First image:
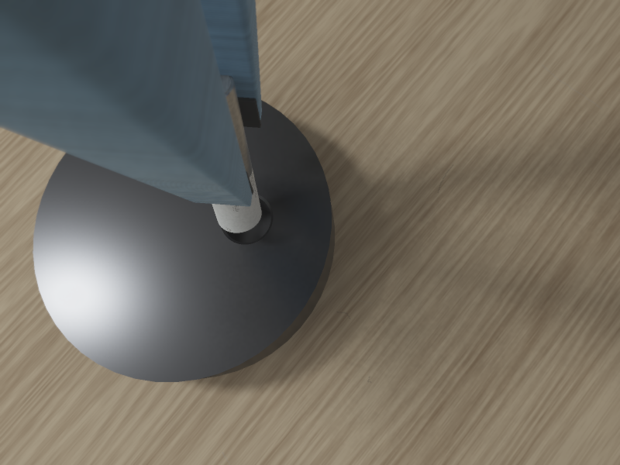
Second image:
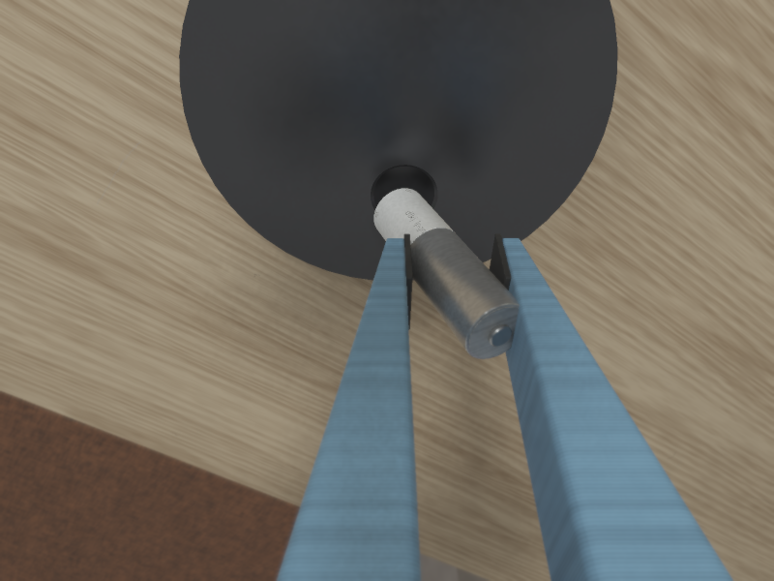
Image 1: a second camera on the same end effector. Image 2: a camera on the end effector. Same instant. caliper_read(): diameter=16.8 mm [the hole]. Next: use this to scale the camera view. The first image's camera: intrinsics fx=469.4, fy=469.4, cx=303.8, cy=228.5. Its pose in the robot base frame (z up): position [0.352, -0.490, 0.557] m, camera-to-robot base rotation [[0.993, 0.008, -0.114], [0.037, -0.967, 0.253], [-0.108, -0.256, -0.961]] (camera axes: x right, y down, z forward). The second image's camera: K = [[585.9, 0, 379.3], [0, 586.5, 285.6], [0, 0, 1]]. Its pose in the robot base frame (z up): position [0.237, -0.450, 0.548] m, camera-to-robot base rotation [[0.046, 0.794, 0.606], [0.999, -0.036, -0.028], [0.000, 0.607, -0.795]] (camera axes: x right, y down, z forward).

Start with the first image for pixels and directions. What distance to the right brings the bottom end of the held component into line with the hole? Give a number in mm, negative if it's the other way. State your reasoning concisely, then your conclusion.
Leading end at (239, 215), hole at (246, 218)
Gap along the axis ≈ 8.9 mm
Pushed straight in, it lands at (245, 223)
Its miss has a component of 0.3 px to the left
Scale that way ≈ 2.88 px/mm
Offset = 0.3 / 2.88 = 0.1 mm
Answer: 0.1

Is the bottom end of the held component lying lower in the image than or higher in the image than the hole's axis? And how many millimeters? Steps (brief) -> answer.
Leading end at (239, 215), hole at (246, 218)
Gap along the axis ≈ 8.9 mm
Pushed straight in, it lands at (245, 223)
Its miss has a component of 4.8 px toward the bottom of the picture
Scale that way ≈ 2.83 px/mm
Offset = 4.8 / 2.83 = 1.7 mm
Answer: 1.7 mm lower

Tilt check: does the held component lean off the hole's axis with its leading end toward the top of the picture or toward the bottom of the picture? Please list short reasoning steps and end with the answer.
Leading end at (239, 215)
10 mm back along its center line: (234, 195)
If it were straight, that would be at (231, 206)
The difference has a component of 11.6 px toward the top of the picture
At about 3.14 px/mm, that's 11.6 / 3.14 = 3.7 mm
Its back end leans asin(3.7 / 10) = 22° that way, so its leading end points toward the bottom of the picture
Answer: Down
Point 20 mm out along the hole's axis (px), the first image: (231, 199)
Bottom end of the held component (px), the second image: (398, 212)
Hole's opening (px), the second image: (404, 195)
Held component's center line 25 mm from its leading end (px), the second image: (441, 264)
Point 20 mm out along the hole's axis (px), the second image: (406, 235)
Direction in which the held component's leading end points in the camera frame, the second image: [-0.37, -0.57, 0.73]
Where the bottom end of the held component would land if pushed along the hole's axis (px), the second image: (397, 195)
